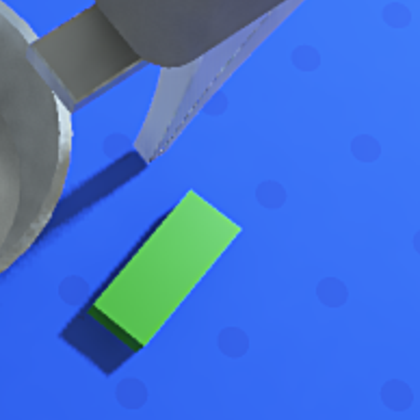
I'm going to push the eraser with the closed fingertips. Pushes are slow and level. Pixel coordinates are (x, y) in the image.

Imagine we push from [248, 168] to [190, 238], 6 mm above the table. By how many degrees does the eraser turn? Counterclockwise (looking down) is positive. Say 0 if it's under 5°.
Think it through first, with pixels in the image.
In the image, it goes mostly down.
The center of mass is at [163, 271].
The push's line passes through the center of mass.
Pushing down, through the center of mass, slides it with almost no turn.
Answer: 0
